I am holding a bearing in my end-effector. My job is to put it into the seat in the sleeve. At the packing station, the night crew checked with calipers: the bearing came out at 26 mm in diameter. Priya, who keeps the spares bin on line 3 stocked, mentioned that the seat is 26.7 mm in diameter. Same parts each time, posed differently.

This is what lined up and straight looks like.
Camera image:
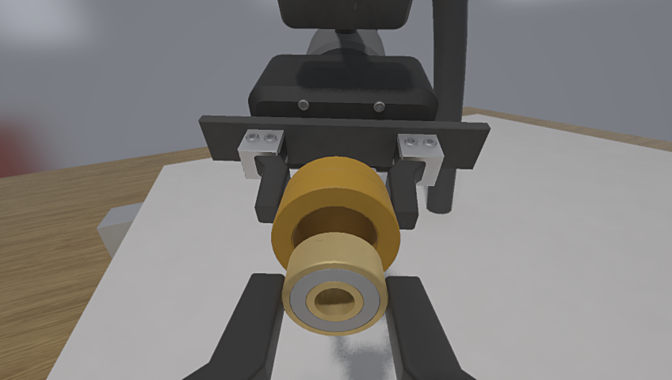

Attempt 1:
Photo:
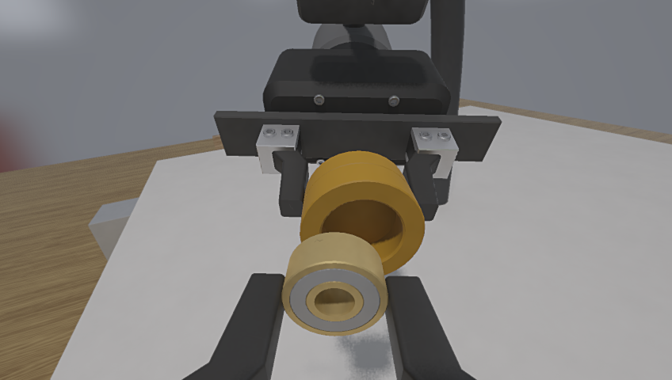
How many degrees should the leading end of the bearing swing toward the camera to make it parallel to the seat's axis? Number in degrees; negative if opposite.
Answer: +2
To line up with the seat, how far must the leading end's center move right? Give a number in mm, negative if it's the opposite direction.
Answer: +9.1
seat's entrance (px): (362, 235)
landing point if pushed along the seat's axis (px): (334, 235)

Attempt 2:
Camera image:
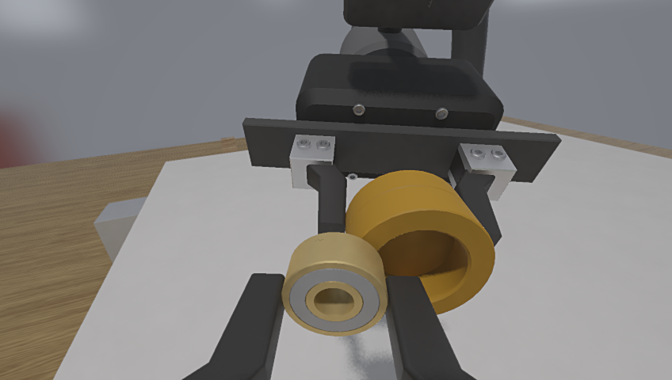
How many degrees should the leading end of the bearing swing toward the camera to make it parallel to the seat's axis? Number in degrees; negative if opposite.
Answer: +1
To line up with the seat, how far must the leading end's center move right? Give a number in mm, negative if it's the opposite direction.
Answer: +22.7
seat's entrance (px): (419, 270)
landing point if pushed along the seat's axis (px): (335, 268)

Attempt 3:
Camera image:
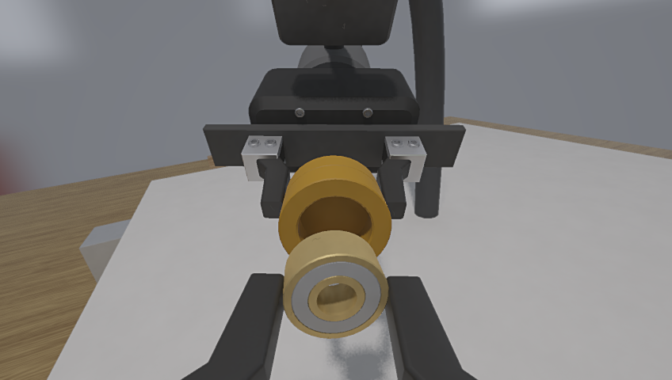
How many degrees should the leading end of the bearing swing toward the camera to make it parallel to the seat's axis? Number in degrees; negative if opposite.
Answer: +4
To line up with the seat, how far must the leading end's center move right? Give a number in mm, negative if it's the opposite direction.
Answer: +1.9
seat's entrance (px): (335, 230)
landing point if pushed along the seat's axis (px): (329, 225)

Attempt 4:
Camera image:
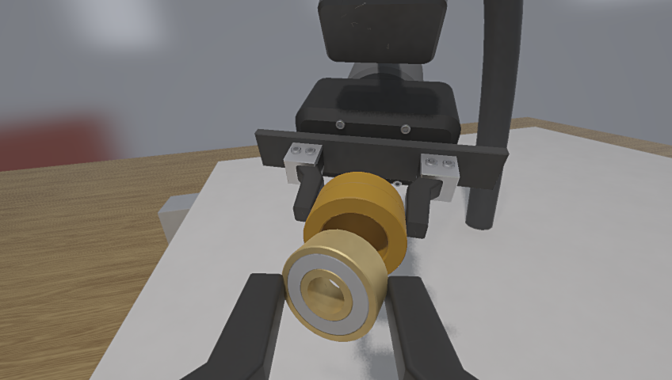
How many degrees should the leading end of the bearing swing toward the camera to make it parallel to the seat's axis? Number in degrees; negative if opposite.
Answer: +10
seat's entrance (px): (353, 243)
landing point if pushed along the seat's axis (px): (353, 217)

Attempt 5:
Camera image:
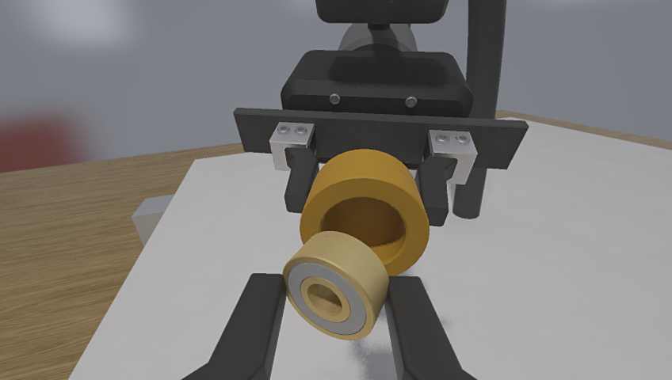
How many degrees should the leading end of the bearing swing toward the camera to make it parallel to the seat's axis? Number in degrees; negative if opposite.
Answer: 0
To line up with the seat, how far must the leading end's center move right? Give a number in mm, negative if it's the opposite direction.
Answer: +4.9
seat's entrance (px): (362, 235)
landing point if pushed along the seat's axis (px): (346, 239)

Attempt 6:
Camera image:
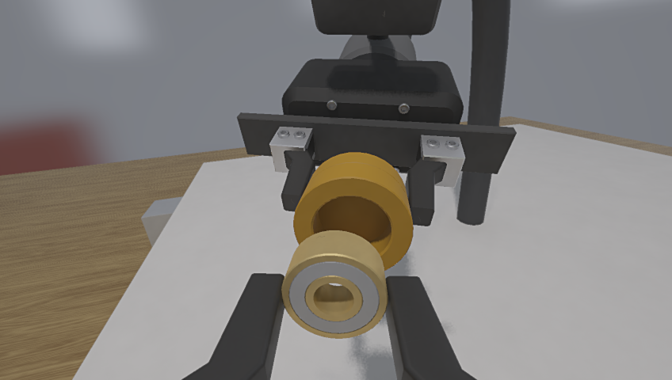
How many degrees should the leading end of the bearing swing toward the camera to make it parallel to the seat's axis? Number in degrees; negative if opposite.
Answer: +6
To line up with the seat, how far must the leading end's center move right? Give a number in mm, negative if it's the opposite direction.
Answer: +2.6
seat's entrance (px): (351, 231)
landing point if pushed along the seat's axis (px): (343, 231)
